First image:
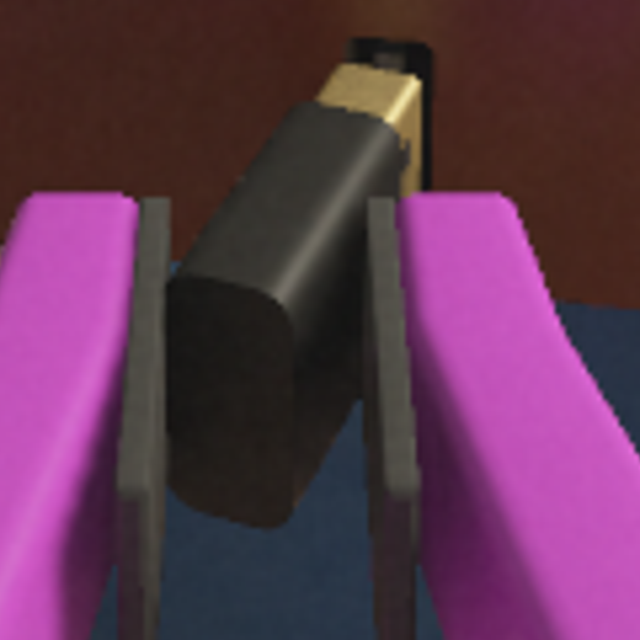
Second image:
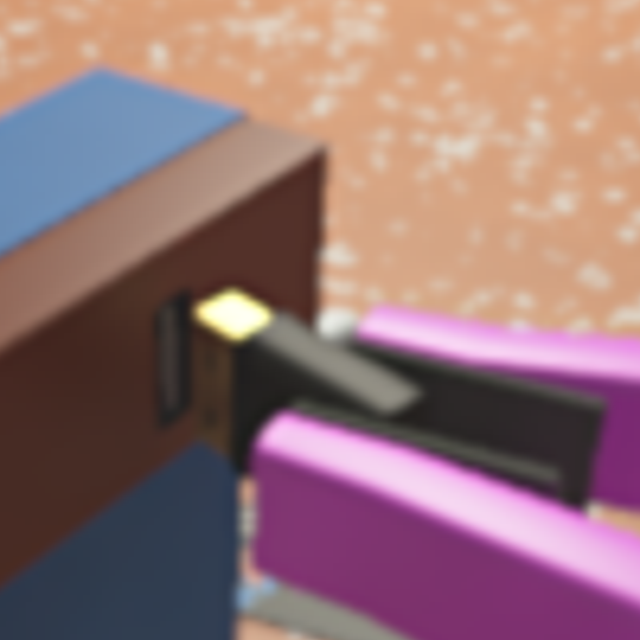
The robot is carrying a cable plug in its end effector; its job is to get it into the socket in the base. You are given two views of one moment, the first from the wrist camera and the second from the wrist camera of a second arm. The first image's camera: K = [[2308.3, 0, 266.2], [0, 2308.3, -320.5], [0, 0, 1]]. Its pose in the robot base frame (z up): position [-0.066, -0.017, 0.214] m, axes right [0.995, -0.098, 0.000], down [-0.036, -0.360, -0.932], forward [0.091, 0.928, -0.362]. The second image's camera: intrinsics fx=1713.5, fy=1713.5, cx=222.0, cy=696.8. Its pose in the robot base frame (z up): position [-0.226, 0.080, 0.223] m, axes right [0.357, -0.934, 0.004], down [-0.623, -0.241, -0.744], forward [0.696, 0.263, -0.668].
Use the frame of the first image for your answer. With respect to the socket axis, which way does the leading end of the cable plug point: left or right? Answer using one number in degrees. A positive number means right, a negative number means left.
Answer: 12
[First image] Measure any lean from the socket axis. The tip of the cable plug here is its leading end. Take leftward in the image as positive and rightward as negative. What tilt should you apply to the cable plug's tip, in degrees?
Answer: 12°
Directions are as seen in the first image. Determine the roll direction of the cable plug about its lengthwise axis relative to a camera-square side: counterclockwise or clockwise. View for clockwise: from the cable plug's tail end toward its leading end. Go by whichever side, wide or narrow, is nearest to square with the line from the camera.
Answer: counterclockwise
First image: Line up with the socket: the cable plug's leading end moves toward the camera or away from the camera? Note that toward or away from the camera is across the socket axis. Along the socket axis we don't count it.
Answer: away
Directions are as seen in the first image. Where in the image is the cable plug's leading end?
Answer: (377, 166)
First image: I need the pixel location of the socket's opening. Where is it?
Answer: (387, 135)
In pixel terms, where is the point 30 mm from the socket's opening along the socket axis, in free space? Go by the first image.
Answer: (340, 344)
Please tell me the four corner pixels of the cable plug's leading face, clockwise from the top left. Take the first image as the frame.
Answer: (336, 59), (423, 77), (418, 271), (334, 251)
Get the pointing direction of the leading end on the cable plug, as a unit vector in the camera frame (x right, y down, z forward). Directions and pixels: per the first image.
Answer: [0.37, -0.34, 0.86]
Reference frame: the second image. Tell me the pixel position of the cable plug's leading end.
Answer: (214, 368)
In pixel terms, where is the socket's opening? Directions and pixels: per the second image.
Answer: (174, 360)
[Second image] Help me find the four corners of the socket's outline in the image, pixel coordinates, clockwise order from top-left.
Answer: (154, 307), (191, 283), (192, 410), (157, 435)
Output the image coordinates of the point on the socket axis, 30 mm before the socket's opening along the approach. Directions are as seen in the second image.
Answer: (360, 433)
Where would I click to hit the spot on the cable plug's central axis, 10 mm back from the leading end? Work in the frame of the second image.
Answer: (265, 399)
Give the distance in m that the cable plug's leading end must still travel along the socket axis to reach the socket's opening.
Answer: 0.007 m
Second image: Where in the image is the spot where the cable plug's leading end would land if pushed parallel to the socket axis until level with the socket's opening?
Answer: (173, 353)
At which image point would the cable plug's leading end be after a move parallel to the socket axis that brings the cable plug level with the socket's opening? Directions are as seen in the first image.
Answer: (387, 124)
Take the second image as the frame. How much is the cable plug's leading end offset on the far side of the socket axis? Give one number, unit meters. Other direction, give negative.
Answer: -0.001
